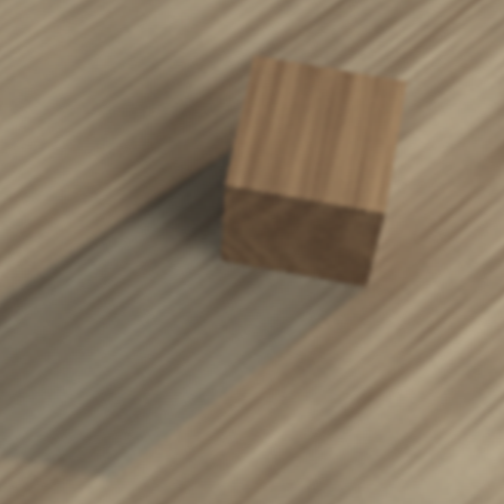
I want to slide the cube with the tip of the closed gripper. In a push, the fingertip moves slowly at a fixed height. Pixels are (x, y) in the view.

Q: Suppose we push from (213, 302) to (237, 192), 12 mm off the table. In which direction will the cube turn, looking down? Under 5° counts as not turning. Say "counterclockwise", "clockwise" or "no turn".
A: clockwise
